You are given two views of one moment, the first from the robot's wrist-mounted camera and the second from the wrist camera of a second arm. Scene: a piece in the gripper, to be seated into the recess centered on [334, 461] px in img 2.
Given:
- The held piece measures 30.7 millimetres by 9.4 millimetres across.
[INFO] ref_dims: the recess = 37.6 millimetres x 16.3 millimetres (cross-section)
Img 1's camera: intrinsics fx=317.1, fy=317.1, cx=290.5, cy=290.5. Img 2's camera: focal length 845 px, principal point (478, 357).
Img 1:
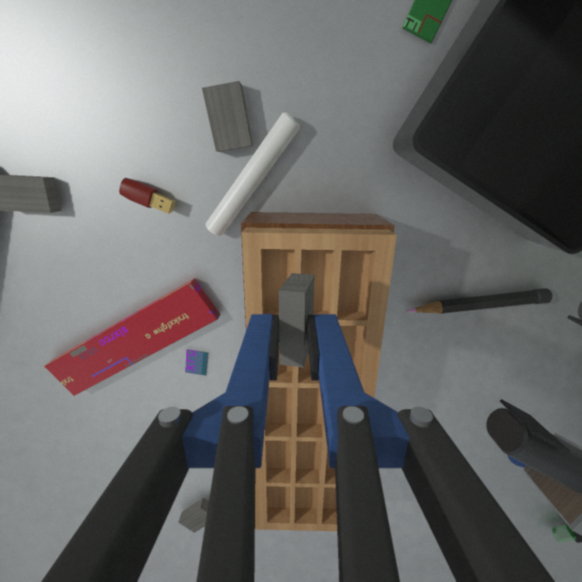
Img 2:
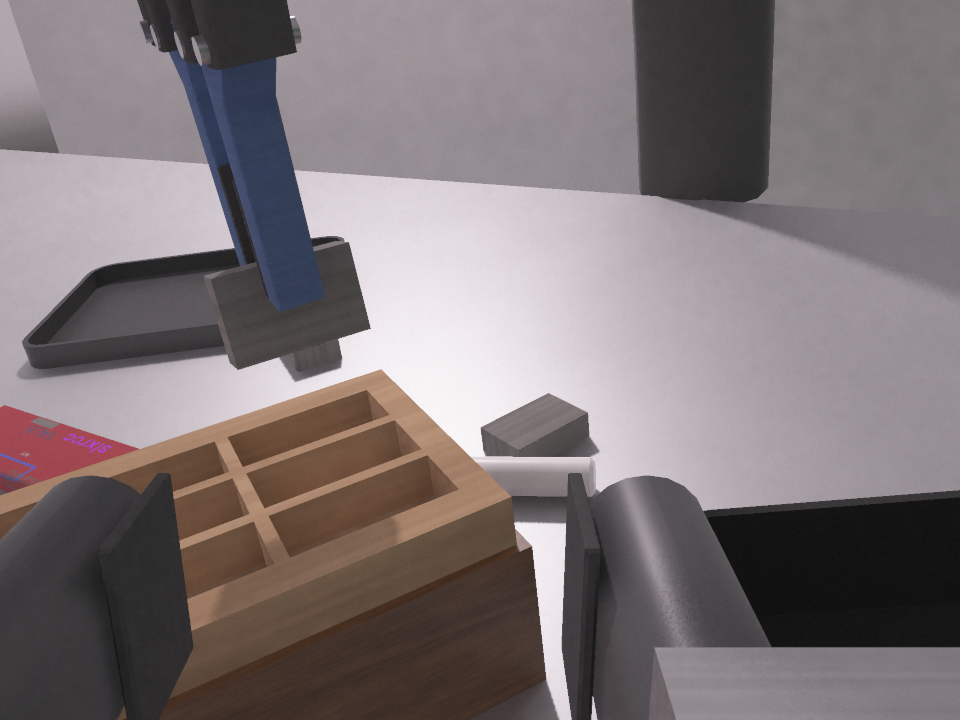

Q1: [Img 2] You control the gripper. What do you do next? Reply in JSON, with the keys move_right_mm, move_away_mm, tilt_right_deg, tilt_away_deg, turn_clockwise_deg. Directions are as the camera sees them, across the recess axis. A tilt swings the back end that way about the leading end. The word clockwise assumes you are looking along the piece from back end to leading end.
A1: {"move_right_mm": 1.4, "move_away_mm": -7.4, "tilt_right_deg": 2, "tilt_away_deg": -12, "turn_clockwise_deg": 1}
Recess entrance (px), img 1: (316, 286)
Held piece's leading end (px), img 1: (302, 308)
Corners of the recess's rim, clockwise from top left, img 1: (301, 249), (335, 250), (330, 320), (299, 319)
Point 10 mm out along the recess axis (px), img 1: (317, 293)
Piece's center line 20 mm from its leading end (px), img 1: (291, 330)
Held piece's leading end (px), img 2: (301, 345)
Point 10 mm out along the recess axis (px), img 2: (325, 424)
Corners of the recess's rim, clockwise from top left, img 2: (246, 473), (394, 420), (421, 449), (264, 508)
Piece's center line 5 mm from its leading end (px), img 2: (295, 324)
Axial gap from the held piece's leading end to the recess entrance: 27.0 mm
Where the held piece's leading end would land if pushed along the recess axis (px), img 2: (324, 446)
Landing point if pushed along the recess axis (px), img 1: (301, 285)
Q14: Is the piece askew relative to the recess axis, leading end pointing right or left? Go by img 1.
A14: Right
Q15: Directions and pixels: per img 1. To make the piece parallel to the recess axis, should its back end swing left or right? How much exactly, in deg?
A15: Right, 12 degrees
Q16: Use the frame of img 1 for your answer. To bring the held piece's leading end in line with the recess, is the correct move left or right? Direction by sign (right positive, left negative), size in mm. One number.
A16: 7.5
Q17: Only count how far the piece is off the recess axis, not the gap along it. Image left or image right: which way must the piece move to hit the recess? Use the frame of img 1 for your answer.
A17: Image right
